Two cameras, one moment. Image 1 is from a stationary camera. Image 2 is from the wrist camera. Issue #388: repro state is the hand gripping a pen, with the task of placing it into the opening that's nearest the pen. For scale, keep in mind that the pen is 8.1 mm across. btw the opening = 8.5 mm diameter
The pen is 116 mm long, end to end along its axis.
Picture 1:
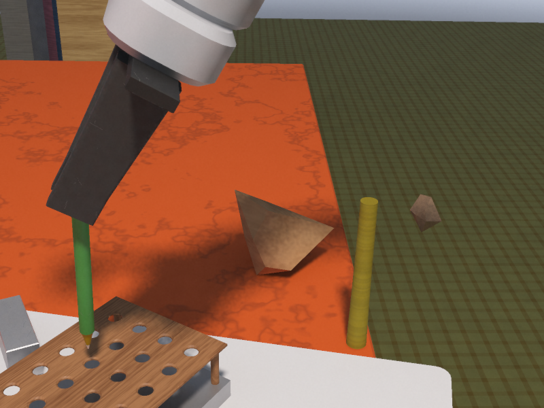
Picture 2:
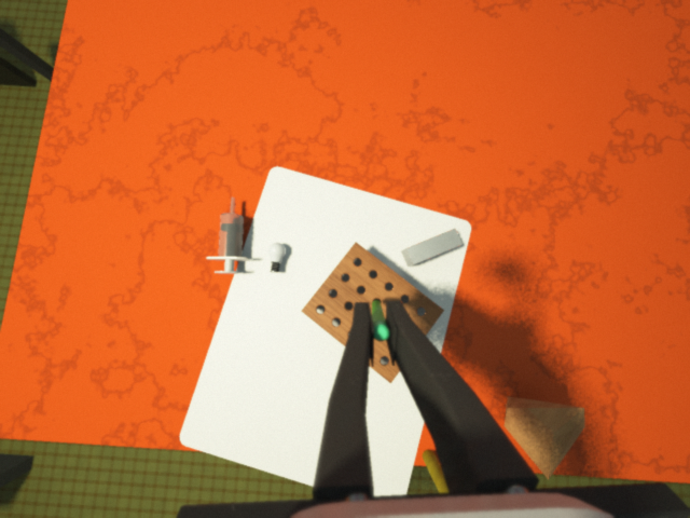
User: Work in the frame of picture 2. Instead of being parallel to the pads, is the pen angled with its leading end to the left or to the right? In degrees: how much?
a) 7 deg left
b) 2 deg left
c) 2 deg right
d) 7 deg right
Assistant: d
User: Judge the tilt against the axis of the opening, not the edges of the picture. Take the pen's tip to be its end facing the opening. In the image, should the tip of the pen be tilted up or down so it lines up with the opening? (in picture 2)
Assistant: down
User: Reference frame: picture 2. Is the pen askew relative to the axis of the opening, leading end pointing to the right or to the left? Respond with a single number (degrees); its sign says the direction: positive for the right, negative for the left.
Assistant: 6
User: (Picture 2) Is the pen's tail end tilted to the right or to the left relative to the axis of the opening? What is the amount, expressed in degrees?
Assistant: 6 deg left
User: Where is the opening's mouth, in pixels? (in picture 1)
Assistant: [91, 362]
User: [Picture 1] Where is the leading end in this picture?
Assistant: [88, 348]
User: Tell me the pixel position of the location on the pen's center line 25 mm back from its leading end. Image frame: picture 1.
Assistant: [86, 314]
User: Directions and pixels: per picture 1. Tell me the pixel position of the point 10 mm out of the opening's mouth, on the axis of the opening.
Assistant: [90, 348]
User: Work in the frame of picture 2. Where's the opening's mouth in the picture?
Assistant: [377, 302]
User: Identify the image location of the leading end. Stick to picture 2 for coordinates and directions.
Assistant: [376, 302]
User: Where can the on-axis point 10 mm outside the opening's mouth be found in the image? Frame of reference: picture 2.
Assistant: [378, 303]
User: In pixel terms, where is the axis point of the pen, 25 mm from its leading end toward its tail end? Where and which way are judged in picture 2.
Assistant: [376, 306]
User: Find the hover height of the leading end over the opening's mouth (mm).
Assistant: 12.3
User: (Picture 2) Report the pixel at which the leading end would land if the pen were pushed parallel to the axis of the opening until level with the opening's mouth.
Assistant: [374, 301]
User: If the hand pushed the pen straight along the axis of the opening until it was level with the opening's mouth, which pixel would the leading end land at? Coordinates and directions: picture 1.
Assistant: [90, 365]
